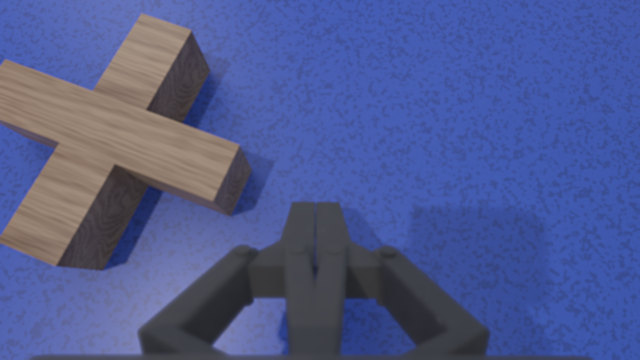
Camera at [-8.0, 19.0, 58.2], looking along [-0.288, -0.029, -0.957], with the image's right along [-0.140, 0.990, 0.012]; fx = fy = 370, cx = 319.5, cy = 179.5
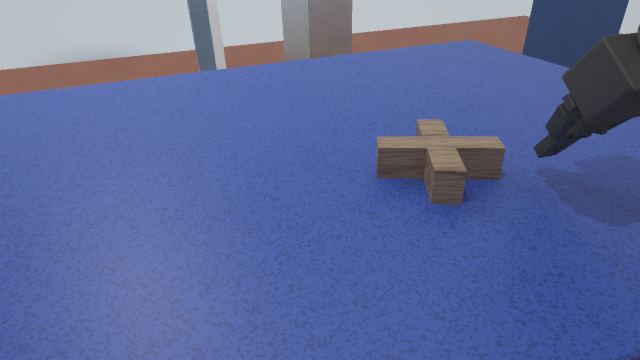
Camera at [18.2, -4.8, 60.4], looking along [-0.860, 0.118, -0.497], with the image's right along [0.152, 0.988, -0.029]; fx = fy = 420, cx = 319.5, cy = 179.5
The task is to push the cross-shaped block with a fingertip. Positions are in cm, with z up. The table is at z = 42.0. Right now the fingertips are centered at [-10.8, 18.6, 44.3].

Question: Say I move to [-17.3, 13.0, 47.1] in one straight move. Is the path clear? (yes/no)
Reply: yes

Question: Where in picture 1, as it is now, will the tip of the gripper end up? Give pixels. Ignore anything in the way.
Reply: [188, 5]

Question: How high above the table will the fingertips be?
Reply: 5.1 cm

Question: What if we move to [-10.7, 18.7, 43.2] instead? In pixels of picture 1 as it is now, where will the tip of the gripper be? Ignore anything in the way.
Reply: [317, 222]

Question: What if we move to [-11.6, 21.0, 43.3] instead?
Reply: [374, 208]

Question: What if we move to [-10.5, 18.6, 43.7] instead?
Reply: [314, 226]

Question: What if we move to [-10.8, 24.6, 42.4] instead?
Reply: [453, 242]

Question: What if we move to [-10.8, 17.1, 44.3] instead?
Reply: [277, 209]
